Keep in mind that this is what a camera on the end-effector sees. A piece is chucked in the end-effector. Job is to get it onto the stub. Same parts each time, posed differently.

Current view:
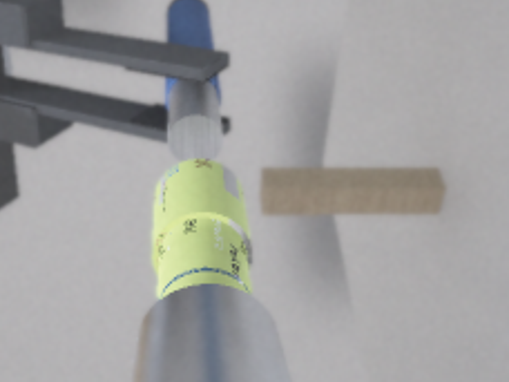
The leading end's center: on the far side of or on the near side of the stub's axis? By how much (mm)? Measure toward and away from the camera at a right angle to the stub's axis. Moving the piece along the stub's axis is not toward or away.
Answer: 0.0 mm
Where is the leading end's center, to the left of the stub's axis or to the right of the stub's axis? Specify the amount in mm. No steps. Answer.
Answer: 0.0 mm
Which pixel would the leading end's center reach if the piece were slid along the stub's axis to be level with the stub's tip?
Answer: (195, 140)
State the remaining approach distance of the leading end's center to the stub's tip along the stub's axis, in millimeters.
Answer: 27.8 mm

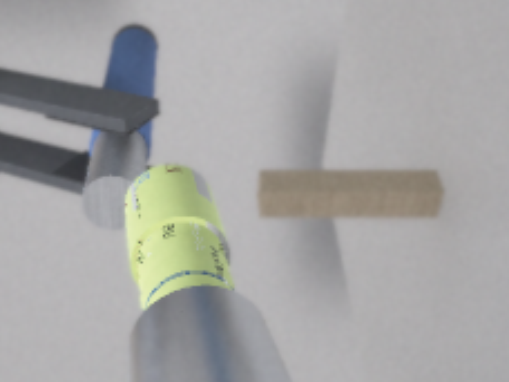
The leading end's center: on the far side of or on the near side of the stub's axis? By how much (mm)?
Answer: Near side, 5.0 mm
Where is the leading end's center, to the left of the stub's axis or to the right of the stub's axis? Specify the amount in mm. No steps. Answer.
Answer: Right, 12.2 mm
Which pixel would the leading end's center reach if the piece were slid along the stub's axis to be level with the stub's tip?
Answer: (169, 187)
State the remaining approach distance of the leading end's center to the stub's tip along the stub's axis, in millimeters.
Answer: 6.9 mm

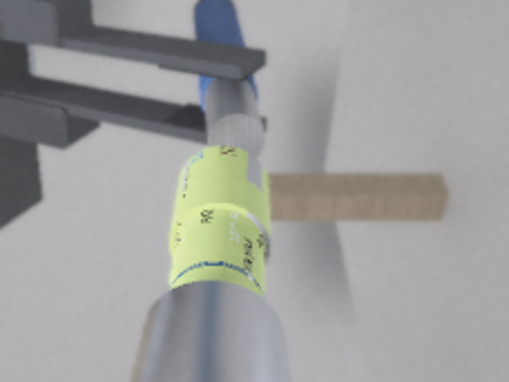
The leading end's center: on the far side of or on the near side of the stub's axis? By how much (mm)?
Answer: Near side, 1.2 mm
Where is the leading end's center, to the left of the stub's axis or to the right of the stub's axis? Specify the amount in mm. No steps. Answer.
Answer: Left, 4.2 mm
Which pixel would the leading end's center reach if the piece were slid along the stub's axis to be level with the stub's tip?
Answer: (218, 138)
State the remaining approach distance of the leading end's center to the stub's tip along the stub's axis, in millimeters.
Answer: 22.7 mm

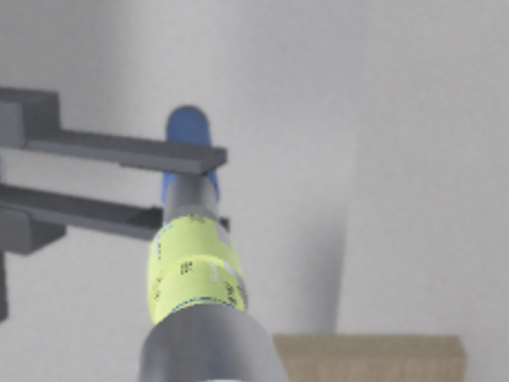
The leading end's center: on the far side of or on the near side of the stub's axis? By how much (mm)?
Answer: Near side, 0.1 mm
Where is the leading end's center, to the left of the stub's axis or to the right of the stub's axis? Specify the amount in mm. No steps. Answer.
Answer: Left, 0.2 mm
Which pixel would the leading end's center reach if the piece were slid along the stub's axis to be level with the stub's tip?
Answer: (191, 232)
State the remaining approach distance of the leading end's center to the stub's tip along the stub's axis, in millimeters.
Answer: 14.8 mm
